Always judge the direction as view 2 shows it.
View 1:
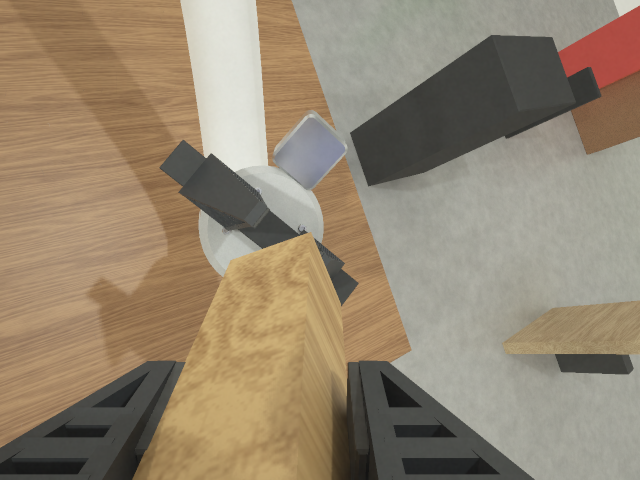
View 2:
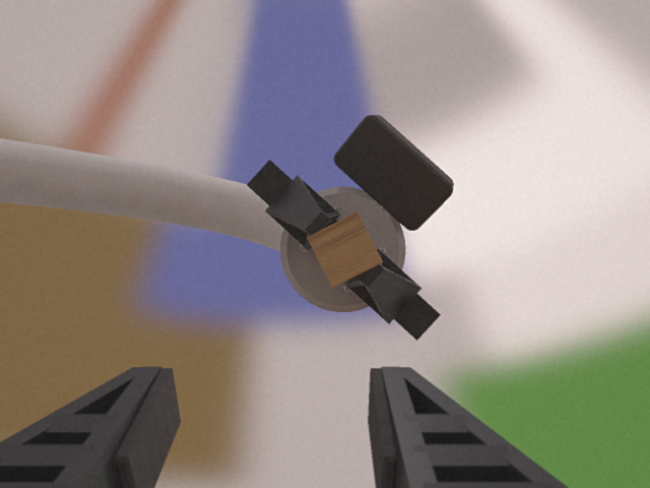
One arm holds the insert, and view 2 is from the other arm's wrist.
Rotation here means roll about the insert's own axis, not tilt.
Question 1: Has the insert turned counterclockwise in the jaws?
no
